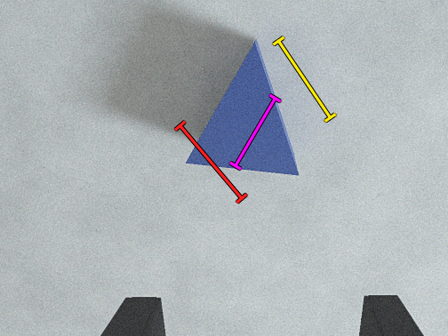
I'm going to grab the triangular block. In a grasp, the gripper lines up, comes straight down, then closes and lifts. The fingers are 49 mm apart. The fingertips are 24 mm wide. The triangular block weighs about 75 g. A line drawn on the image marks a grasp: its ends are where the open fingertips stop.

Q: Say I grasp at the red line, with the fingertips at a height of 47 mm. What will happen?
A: The fingers miss it, and close on air.
